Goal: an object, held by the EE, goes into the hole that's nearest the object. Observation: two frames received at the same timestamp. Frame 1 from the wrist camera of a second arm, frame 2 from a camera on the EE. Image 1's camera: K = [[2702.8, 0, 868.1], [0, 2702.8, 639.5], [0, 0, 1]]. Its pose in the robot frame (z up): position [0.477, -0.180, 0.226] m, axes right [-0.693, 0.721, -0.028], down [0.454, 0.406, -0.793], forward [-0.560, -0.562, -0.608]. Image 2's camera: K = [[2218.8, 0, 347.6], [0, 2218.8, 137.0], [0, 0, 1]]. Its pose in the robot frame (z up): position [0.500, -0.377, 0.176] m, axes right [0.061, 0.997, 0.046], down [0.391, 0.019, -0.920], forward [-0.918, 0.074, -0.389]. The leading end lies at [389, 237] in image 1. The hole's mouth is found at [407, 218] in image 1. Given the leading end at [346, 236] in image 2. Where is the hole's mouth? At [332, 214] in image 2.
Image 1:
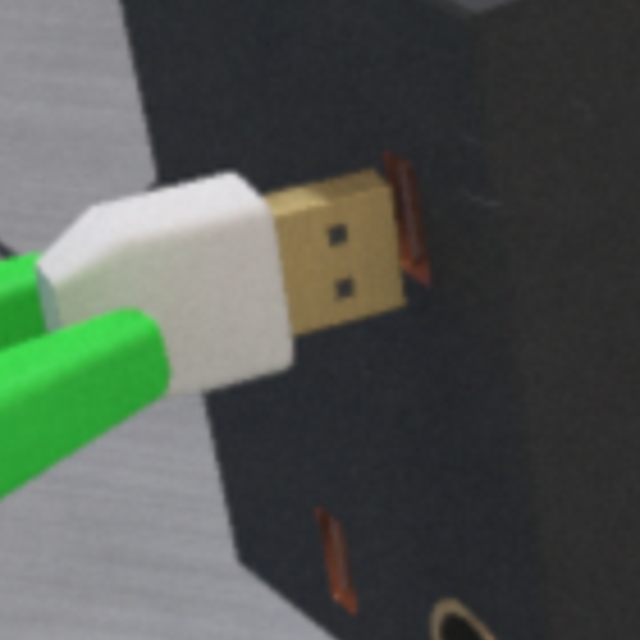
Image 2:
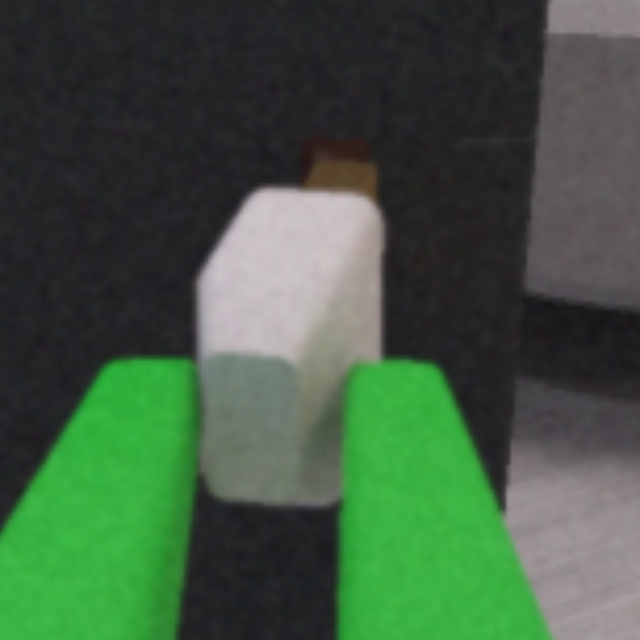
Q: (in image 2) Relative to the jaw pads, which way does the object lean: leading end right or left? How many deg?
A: right, 10°
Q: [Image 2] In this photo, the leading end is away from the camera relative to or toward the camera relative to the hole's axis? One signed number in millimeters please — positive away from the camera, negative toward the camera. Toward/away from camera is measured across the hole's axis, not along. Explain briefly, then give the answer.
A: Image 2: leading end at [346, 236], hole at [332, 214]
Image 1: leading end at [389, 237], hole at [407, 218]
Let g be the gap along the axis, d the offset away from image 2's camera, and s the offset to the right in image 2
s ≈ 1.1 mm
In image 2 it looks 1.6 mm out along the axis: 0.42 g + 0.91 d - 0.01 s = 1.6
In image 1 it looks 2.1 mm out along the axis: 0.9 g + 0.23 d - 0.38 s = 2.1
Solving: g = 2.7 mm, d = 0.5 mm
Answer: 0.5
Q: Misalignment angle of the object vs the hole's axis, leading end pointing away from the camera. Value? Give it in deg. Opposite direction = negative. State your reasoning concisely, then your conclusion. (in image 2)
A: Leading end at [346, 236]
30 mm back along its center line: [256, 418]
If it were straight, that would be at [340, 446]
The difference has a component of 20.4 px toward the camera
At about 14.16 px/mm, that's 20.4 / 14.16 = 1.4 mm
Its tail end leans asin(1.4 / 30) = 3° that way, so its leading end points away from the camera
Answer: 3
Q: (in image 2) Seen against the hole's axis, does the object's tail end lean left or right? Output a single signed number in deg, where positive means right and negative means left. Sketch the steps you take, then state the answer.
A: Leading end at [346, 236]
30 mm back along its center line: [256, 418]
If it were straight, that would be at [340, 446]
The difference has a component of 85.4 px left
At about 16.29 px/mm, that's 85.4 / 16.29 = 5.2 mm
Its tail end leans asin(5.2 / 30) = 10° that way, so its leading end points right
Answer: -10
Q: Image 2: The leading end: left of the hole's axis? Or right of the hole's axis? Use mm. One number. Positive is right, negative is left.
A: 1.1
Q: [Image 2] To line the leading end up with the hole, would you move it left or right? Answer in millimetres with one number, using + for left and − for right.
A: 1.1
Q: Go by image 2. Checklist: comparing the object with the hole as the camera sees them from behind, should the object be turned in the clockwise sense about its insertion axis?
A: Yes
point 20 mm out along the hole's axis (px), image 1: [218, 296]
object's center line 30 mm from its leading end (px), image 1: [68, 320]
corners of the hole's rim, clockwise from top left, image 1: [382, 148], [413, 166], [431, 287], [400, 268]
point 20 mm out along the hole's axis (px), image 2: [326, 340]
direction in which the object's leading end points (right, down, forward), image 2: [0.18, -0.33, 0.93]
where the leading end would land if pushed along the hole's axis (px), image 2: [347, 220]
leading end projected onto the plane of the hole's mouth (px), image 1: [414, 227]
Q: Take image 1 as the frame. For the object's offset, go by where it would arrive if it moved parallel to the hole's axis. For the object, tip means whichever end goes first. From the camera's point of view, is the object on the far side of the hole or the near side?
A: The near side
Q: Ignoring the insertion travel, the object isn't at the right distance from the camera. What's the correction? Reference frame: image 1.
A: Move it farther from the camera.
